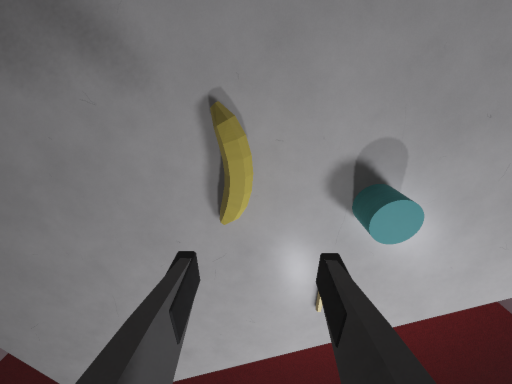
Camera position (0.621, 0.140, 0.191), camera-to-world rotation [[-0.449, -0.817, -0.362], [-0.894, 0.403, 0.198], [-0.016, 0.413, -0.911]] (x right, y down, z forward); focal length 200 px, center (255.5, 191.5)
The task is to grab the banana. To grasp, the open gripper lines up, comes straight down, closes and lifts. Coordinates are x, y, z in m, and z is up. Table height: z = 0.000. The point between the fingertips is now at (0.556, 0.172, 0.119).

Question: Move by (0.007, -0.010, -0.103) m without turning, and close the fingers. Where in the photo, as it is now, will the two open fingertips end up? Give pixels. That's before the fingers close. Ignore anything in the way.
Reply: (234, 174) and (296, 174)

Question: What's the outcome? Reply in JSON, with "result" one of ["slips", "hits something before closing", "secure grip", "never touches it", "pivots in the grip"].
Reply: {"result": "hits something before closing"}

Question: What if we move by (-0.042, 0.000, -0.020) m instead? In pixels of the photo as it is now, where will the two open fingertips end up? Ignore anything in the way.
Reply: (242, 287) and (331, 288)

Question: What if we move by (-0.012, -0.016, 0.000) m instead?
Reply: (239, 271) and (357, 273)

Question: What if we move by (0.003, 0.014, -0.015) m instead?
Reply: (181, 251) and (283, 252)

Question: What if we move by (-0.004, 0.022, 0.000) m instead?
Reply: (166, 285) and (278, 287)

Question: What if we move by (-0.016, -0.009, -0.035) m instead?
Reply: (238, 239) and (325, 240)

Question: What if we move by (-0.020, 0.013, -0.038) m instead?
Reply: (213, 251) and (294, 252)

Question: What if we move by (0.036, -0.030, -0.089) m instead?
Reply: (236, 138) and (308, 139)
